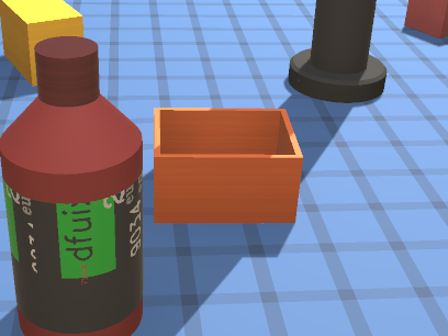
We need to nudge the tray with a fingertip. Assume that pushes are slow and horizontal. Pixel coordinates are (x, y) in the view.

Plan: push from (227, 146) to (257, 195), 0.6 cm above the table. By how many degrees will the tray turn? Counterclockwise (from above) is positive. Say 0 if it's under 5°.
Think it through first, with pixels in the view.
In the view, it goes mostly down.
The center of mass is at (222, 169). Projected to the push's height, it's at (221, 186).
The push's line passes right of the center of mass.
Pushing down, right of the center of mass, turns it clockwise.
Answer: -41
